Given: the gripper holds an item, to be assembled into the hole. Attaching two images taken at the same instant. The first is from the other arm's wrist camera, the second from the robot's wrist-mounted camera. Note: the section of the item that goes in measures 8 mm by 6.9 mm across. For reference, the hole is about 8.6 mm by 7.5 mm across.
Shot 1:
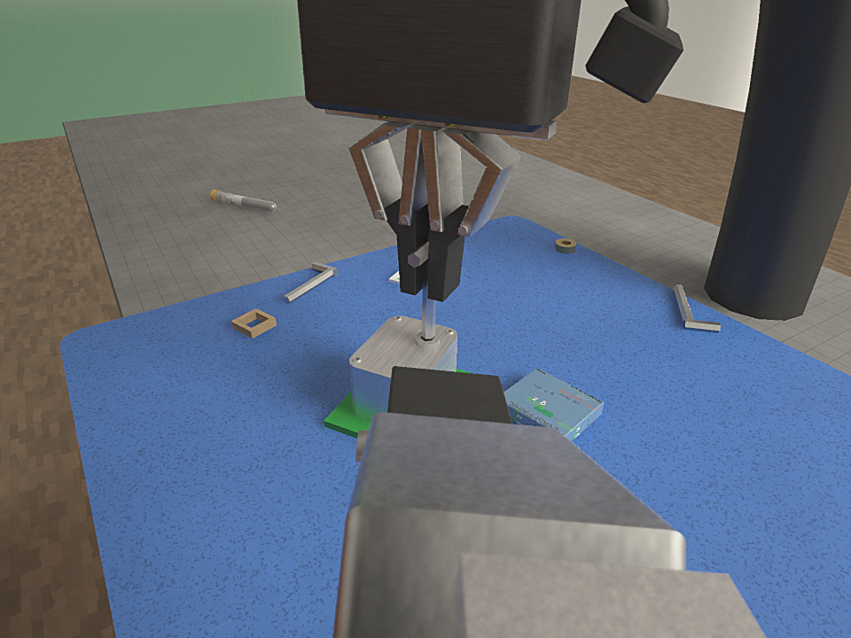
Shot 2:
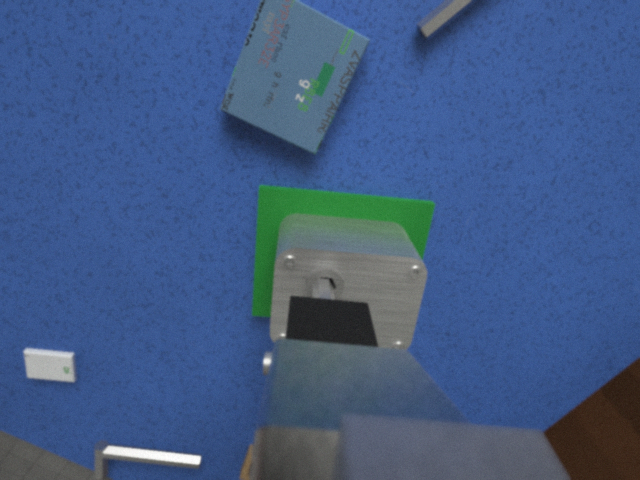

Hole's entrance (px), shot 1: (427, 337)
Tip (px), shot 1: (428, 336)
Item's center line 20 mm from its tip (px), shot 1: (429, 307)
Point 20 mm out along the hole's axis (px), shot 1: (427, 308)
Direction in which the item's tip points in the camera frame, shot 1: [-0.02, 0.85, 0.53]
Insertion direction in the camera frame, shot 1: [0.00, 0.85, 0.53]
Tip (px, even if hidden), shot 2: (322, 286)
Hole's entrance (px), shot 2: (325, 286)
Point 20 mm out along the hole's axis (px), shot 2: (328, 315)
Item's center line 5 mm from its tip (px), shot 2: (323, 292)
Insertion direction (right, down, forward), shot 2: [-0.03, -0.40, 0.92]
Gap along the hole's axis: 0.2 mm
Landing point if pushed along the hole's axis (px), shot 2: (322, 285)
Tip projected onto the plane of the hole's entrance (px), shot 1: (428, 336)

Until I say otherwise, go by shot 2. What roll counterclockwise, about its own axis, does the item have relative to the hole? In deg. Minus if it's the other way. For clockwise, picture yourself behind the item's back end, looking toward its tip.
0

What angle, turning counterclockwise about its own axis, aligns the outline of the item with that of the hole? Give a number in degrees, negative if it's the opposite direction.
0

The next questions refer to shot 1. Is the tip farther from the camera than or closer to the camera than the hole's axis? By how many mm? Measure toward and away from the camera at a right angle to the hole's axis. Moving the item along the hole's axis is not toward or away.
Farther, 1.0 mm

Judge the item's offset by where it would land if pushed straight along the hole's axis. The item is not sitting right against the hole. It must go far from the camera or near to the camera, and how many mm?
Near to the camera, by 1.0 mm.
